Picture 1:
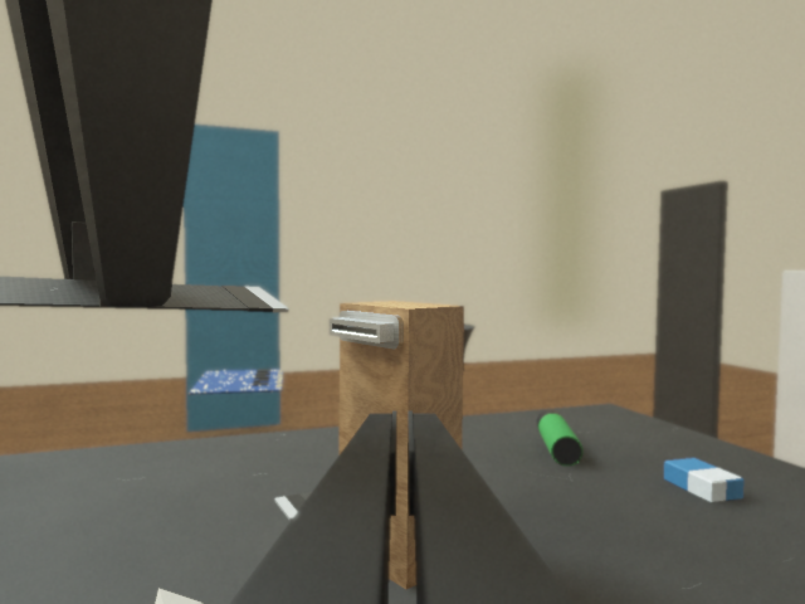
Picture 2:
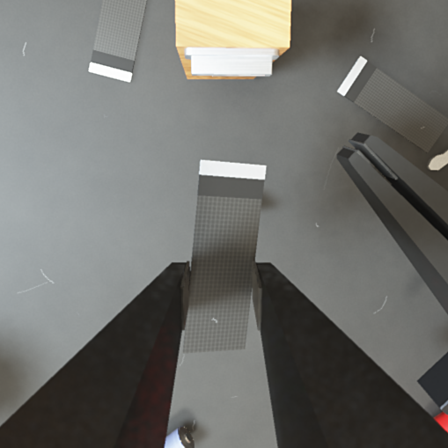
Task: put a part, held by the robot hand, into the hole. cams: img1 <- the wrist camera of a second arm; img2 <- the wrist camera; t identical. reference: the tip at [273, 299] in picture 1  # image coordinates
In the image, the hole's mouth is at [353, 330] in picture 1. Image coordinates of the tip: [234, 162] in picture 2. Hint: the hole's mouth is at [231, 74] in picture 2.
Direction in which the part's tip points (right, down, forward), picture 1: [0.80, 0.03, 0.59]
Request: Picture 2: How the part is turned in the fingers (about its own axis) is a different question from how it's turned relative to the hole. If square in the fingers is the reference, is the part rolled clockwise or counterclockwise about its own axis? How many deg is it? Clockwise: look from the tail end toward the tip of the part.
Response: Clockwise, 17 degrees
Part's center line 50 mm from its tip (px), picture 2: [216, 328]
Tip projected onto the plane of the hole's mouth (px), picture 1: [353, 296]
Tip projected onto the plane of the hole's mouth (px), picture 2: [234, 70]
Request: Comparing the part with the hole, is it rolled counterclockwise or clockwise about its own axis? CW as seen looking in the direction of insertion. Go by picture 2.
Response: Clockwise
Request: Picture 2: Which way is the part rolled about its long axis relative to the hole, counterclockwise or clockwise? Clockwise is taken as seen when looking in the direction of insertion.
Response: Clockwise
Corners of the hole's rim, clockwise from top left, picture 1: [332, 324], [375, 330], [375, 336], [332, 329]
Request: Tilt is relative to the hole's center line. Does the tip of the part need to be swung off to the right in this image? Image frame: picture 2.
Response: No.
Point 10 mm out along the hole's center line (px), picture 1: [323, 332]
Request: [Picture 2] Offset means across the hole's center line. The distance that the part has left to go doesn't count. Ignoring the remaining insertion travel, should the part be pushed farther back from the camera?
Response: Yes.
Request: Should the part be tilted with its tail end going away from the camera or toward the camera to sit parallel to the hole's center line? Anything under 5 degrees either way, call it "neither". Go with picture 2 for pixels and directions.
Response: neither
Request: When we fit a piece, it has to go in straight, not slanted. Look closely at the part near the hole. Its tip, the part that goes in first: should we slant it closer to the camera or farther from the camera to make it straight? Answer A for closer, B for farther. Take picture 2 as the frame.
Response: A
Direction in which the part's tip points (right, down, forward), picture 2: [0.10, -0.99, -0.11]
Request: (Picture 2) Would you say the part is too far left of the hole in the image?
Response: No
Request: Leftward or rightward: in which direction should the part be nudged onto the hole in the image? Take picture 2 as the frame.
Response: Leftward
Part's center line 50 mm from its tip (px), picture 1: [38, 291]
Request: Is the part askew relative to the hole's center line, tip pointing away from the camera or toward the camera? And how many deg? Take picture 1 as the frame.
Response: Toward, 6 degrees
